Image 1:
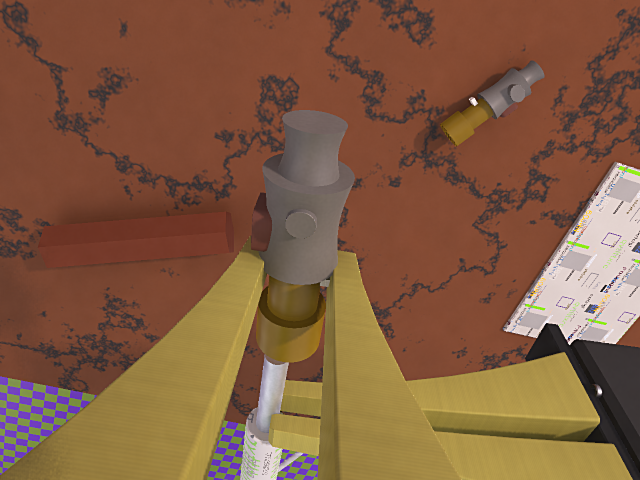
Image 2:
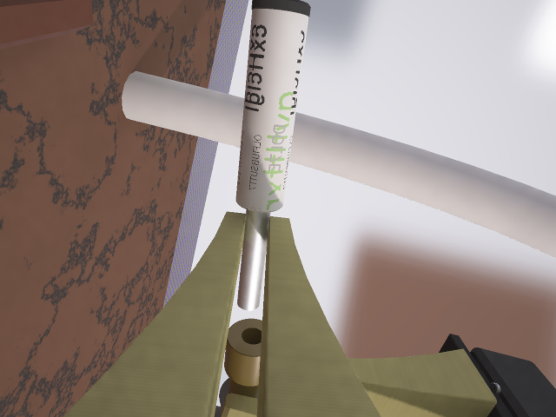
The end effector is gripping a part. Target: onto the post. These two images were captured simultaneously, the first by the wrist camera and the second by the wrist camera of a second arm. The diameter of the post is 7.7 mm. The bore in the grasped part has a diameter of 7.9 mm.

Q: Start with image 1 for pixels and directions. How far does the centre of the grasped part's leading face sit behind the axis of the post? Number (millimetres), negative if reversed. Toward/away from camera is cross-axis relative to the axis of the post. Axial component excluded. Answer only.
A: -2.8

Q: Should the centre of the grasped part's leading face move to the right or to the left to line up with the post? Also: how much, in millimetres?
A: 2.2 mm left

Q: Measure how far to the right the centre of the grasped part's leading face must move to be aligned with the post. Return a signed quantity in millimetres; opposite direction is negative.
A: -2.2
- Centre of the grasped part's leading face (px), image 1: (288, 336)
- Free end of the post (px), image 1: (277, 354)
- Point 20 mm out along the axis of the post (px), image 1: (284, 307)
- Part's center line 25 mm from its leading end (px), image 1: (296, 268)
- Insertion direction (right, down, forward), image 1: [-0.15, 0.82, 0.55]
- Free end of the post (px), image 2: (248, 303)
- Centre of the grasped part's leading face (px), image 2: (252, 335)
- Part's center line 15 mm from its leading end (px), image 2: (248, 368)
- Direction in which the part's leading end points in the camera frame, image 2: [0.12, -0.92, -0.38]
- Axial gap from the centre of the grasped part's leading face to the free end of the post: 11.6 mm
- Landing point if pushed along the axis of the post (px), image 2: (256, 308)
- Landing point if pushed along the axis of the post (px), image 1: (283, 363)
